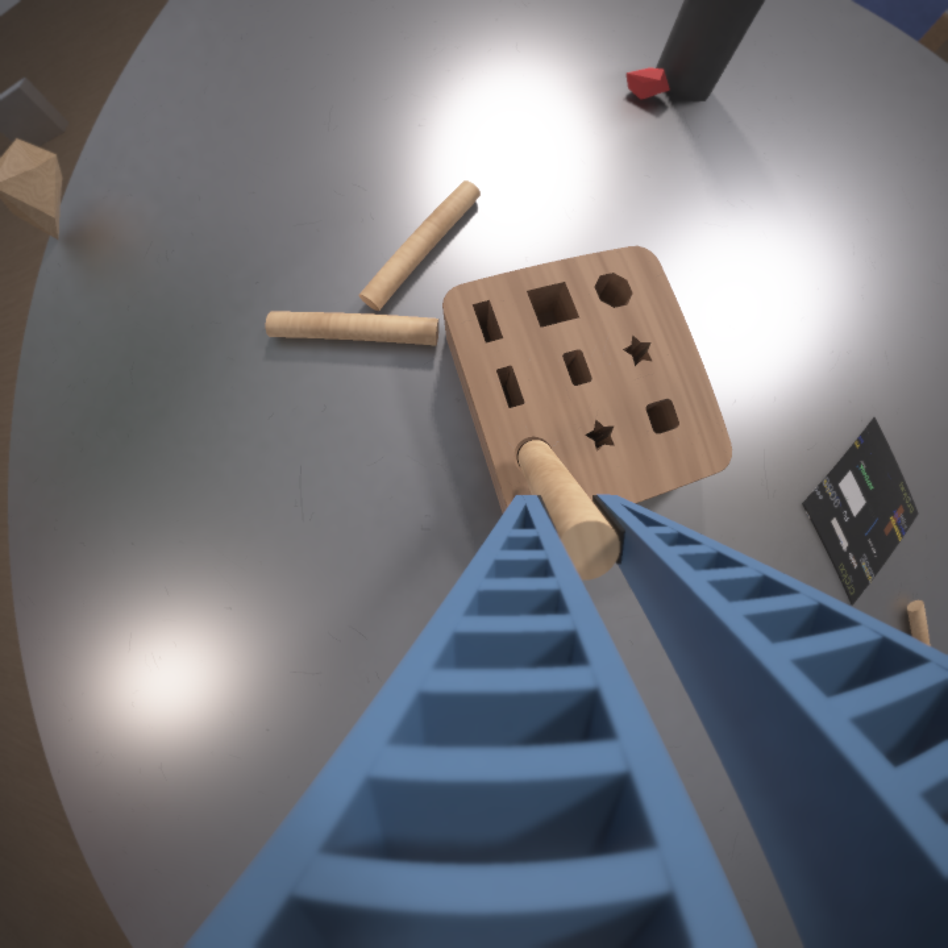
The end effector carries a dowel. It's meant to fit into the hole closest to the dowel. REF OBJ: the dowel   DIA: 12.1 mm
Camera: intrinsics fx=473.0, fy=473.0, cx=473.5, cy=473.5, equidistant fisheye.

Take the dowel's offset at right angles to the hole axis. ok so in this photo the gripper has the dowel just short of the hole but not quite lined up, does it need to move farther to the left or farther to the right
farther to the right
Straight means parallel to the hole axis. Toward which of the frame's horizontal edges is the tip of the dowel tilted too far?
Toward the top edge
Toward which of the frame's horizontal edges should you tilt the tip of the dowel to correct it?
Toward the bottom edge
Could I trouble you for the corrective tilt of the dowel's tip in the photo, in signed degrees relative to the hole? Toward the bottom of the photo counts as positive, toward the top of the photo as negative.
+19°
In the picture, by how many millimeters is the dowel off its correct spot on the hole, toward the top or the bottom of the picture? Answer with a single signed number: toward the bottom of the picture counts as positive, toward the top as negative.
+1.3 mm
